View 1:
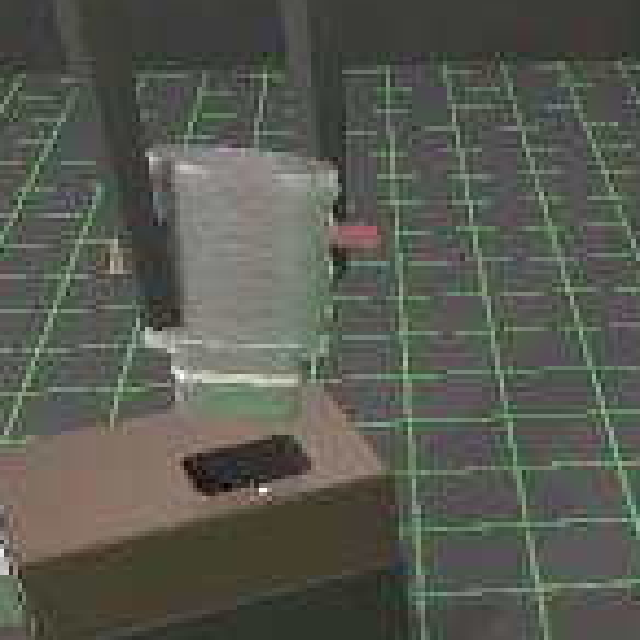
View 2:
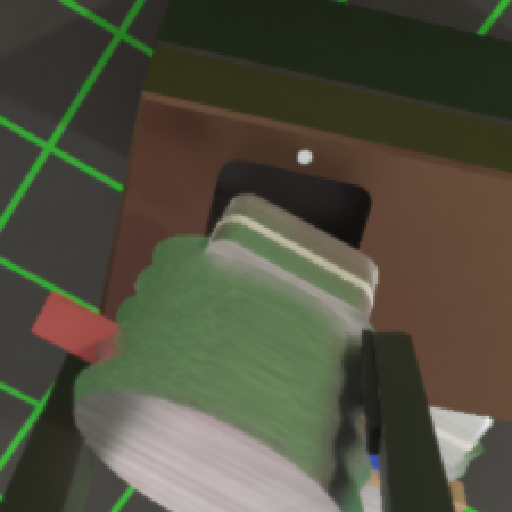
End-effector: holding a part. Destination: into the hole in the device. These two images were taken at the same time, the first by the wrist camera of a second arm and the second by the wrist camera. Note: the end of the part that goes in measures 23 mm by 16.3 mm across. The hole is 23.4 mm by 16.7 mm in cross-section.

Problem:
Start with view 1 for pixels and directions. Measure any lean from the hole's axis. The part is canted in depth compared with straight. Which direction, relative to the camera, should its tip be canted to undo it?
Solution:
Away from the camera
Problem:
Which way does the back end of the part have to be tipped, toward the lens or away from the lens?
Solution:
Toward the lens
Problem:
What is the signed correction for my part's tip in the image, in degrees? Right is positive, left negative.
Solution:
9°
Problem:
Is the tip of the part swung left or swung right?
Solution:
It's swung left.
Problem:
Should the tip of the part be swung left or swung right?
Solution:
It should be swung right.
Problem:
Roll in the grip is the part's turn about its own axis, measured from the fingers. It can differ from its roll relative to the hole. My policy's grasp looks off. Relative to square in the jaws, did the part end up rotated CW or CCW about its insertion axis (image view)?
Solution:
CW
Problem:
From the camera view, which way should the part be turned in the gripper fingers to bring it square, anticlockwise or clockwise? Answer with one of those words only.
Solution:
anticlockwise
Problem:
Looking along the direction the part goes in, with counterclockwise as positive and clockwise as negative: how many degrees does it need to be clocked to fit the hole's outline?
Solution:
14°
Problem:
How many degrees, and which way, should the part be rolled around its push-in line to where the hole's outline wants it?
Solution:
14° counterclockwise.
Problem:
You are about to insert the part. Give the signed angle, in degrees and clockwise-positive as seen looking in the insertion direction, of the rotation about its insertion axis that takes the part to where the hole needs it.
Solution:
-14°
